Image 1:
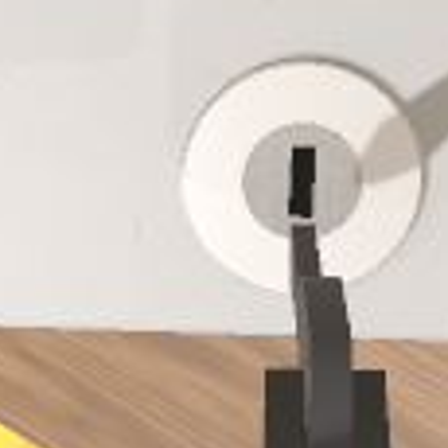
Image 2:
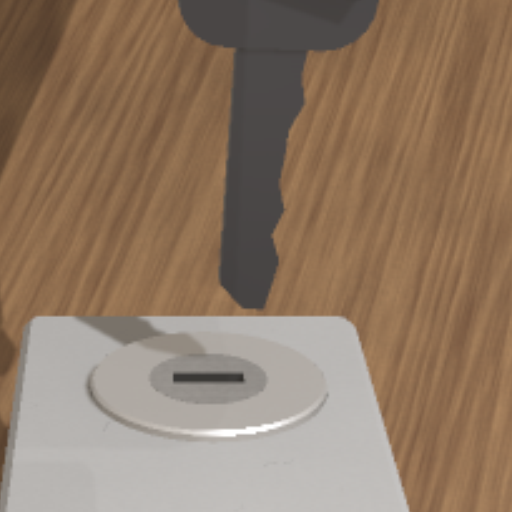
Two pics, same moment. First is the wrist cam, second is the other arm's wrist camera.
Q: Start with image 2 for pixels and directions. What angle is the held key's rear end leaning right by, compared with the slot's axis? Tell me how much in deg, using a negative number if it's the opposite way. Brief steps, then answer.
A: Tip at (252, 305)
30 mm back along its center line: (272, 56)
If it were straight, that would be at (260, 56)
The difference has a component of 11.6 px right
At about 9.03 px/mm, that's 11.6 / 9.03 = 1.3 mm
Its rear end leans asin(1.3 / 30) = 2° that way, so its tip points left
Answer: 2
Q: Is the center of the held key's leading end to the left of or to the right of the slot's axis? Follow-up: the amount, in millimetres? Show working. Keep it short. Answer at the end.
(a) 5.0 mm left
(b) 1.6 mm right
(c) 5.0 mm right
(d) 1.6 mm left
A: Tip at (252, 305), slot at (208, 378)
Gap along the axis ≈ 9.7 mm
Pushed straight in, it lands at (249, 379)
Its miss has a component of 41.4 px right
Scale that way ≈ 8.31 px/mm
Offset = 41.4 / 8.31 = 5.0 mm
Answer: c
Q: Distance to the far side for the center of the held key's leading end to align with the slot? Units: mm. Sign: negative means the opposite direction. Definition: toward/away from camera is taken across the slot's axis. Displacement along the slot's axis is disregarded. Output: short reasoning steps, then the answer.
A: Image 2: tip at (252, 305), slot at (208, 378)
Image 1: tip at (300, 248), slot at (302, 182)
Let g be the gap along the axis, d the offset away from image 2's camera, and s the offset to the right in image 2
s ≈ 5.0 mm
In image 2 it looks 8.8 mm out along the axis: 0.9 g + 0.43 d - 0.01 s = 8.8
In image 1 it looks -1.3 mm across the axis (right is positive): 0.97 d - 0.25 s = -1.3
Solving: g = 9.9 mm, d = -0.1 mm
Answer: 0.1
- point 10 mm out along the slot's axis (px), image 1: (305, 207)
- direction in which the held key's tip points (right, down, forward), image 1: [-0.02, -0.43, 0.90]
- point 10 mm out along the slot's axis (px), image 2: (210, 301)
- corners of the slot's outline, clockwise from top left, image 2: (172, 373), (243, 373), (244, 383), (173, 383)
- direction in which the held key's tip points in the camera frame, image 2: [-0.04, 0.91, 0.40]
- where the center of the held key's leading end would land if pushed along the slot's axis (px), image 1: (297, 222)
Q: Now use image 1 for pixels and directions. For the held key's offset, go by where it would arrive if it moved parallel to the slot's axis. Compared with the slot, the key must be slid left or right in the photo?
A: Right
